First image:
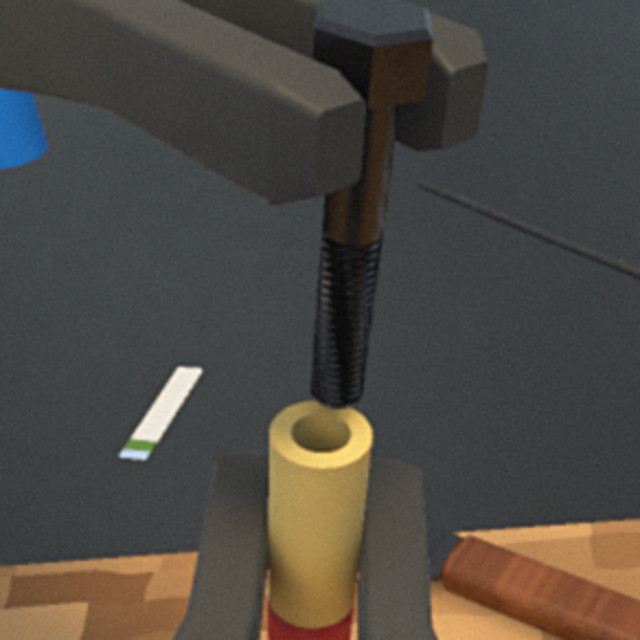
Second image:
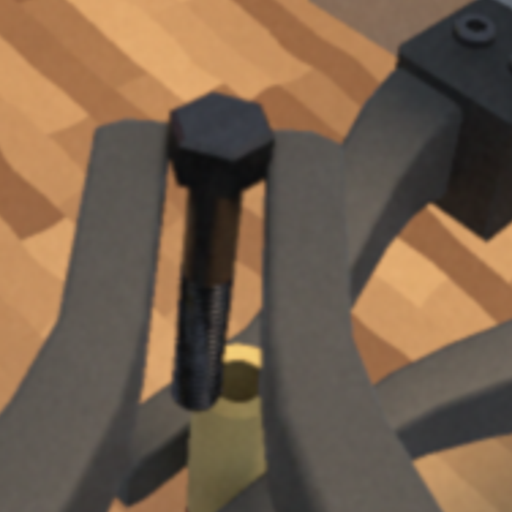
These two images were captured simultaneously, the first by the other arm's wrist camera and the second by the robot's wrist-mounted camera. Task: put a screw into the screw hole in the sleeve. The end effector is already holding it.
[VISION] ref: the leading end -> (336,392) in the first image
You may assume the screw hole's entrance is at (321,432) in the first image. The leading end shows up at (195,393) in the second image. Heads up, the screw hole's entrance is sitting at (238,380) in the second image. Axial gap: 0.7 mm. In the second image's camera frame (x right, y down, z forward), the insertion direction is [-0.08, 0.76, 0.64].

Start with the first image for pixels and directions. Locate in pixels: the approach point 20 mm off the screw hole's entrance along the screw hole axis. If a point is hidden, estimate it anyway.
(336,163)
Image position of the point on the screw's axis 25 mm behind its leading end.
(371,47)
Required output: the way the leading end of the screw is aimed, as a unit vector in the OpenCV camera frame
[-0.09, 0.73, 0.68]
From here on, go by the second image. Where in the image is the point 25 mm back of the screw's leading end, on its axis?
(220,142)
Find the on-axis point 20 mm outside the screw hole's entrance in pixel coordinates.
(256,200)
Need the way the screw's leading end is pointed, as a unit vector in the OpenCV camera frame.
[-0.11, 0.79, 0.60]
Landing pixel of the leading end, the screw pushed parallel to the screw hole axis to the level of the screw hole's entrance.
(195,398)
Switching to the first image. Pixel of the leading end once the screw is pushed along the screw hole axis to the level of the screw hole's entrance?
(335,400)
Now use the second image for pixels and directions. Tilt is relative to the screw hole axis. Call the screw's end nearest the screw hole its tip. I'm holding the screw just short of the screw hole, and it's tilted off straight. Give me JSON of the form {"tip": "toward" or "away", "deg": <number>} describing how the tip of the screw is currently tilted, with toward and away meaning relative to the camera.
{"tip": "toward", "deg": 3}
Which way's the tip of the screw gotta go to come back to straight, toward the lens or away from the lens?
Away
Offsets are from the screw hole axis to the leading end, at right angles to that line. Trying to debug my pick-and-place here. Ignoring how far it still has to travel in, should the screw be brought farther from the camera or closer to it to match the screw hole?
Farther
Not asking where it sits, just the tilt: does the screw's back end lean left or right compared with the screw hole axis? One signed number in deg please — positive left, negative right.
-1
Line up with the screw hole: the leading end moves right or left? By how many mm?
right, 3.3 mm
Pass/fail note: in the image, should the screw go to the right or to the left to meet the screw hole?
To the right
